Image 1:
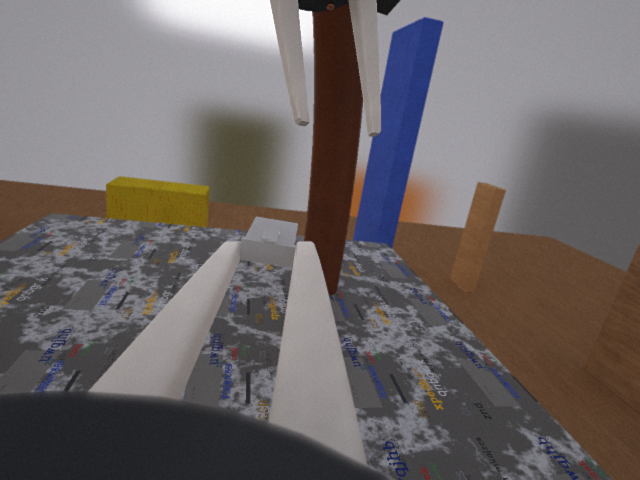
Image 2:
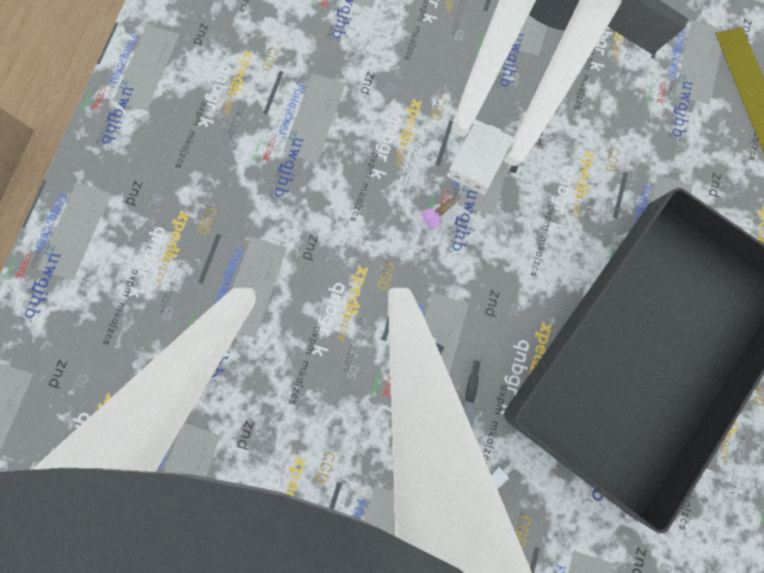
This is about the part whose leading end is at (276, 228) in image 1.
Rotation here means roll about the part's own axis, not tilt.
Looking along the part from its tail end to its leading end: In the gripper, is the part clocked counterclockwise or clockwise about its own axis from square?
Clockwise
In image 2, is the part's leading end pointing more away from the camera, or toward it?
Toward
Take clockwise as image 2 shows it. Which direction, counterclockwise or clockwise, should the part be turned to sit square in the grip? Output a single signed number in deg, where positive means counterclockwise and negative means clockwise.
-10
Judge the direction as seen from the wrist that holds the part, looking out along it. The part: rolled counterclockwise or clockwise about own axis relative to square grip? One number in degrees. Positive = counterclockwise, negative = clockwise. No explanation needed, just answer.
-10
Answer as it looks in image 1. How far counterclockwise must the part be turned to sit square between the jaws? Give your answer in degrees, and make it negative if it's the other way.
10
